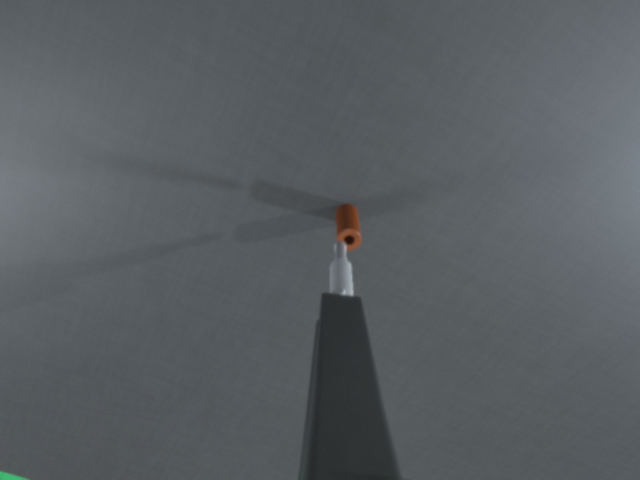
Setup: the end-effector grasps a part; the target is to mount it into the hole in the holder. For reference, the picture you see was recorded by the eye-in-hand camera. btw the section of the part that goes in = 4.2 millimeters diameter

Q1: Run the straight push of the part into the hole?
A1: Not yet. Tilt the part's tail end 6° closer to the camera, pivoting on its tip. Move the part 0.004 m right and 0.001 m farther from the camera. Then guide it straight in.
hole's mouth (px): (349, 240)
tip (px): (340, 242)
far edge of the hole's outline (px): (349, 245)
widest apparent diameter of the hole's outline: 11 px
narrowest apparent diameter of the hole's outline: 10 px
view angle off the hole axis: 29°
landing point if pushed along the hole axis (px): (339, 238)
